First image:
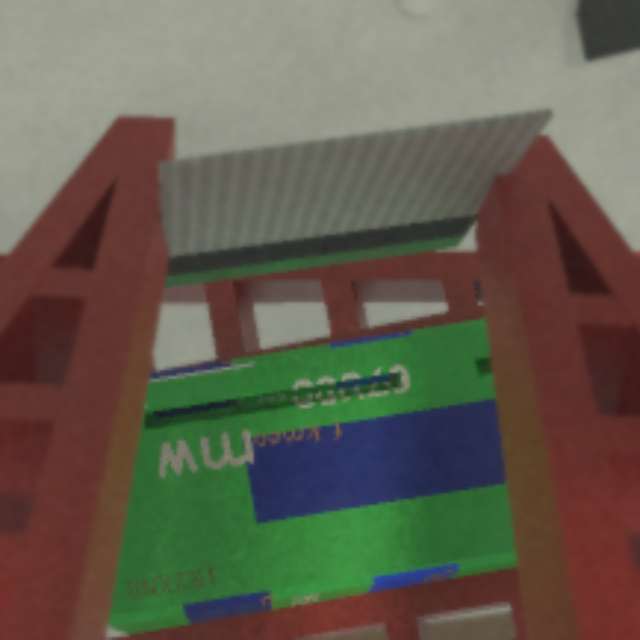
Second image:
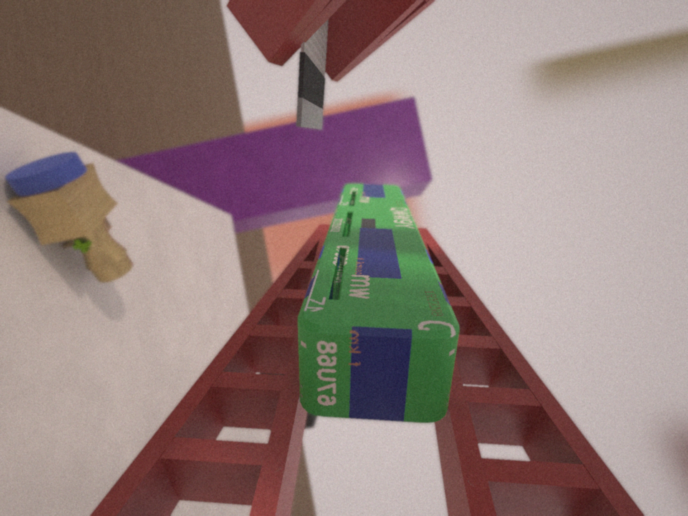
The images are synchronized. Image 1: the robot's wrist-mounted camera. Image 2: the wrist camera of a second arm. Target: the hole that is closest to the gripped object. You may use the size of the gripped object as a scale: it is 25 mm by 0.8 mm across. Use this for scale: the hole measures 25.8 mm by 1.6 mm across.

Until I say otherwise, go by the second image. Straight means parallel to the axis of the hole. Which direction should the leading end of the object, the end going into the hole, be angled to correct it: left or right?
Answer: right
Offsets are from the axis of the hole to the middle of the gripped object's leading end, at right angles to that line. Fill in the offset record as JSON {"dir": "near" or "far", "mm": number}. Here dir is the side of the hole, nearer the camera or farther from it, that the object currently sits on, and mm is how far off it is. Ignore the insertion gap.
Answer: {"dir": "far", "mm": 4.6}
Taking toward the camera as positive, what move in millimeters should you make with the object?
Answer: 4.6 mm
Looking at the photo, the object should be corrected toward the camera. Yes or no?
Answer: Yes
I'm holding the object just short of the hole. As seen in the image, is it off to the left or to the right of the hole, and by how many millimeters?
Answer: To the left, 5.3 mm
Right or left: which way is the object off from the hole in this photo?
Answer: It's off to the left.
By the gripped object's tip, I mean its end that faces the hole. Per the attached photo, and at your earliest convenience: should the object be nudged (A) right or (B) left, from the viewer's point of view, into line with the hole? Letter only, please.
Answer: A
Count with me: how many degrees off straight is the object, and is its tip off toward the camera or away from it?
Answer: 2 degrees, toward the camera.
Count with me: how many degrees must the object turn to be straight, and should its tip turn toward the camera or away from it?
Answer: 2 degrees, away from the camera.
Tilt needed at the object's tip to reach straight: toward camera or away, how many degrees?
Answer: Away, 2°
